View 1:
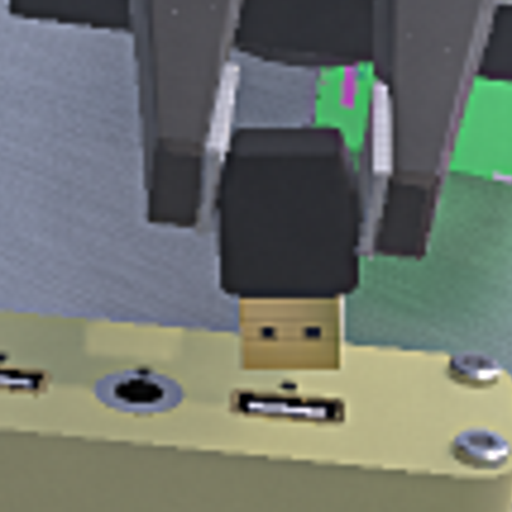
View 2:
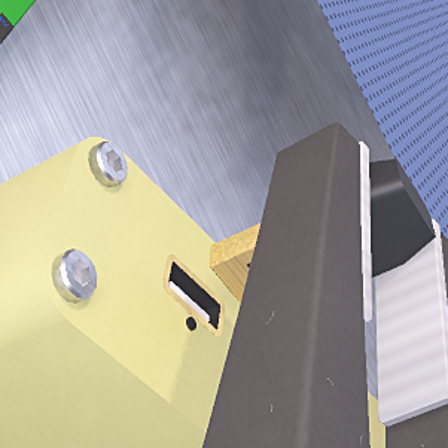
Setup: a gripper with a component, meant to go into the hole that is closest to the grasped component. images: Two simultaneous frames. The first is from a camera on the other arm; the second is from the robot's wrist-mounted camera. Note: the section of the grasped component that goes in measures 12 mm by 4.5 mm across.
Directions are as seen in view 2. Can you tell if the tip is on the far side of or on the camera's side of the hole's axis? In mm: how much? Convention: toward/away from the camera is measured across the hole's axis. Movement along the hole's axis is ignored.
0 mm
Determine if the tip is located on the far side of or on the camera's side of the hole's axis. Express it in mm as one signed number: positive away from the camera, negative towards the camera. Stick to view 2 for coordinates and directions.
0
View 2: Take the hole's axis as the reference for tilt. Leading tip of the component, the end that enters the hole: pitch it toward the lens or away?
Away
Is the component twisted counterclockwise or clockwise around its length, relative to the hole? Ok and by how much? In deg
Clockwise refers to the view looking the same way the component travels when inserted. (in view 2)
0.0°
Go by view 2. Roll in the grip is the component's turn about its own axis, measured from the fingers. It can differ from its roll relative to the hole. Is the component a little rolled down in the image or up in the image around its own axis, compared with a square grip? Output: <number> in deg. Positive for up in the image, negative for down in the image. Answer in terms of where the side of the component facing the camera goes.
-0.8
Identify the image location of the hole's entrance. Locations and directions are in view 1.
(287, 406)
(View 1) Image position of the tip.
(292, 361)
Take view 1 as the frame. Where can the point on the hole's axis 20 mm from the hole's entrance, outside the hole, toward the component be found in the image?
(303, 262)
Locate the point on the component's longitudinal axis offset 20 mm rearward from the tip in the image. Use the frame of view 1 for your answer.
(288, 222)
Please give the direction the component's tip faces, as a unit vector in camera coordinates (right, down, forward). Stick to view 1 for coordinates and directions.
[0.08, 0.80, 0.60]
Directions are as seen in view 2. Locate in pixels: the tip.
(229, 280)
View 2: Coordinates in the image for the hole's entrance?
(194, 295)
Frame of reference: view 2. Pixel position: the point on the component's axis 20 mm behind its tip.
(348, 227)
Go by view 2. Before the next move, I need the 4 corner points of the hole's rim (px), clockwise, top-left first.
(172, 260), (220, 305), (217, 330), (167, 285)
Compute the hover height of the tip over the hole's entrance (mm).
7
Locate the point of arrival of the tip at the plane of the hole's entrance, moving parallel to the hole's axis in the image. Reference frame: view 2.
(194, 295)
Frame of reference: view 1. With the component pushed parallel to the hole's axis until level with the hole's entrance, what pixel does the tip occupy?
(286, 407)
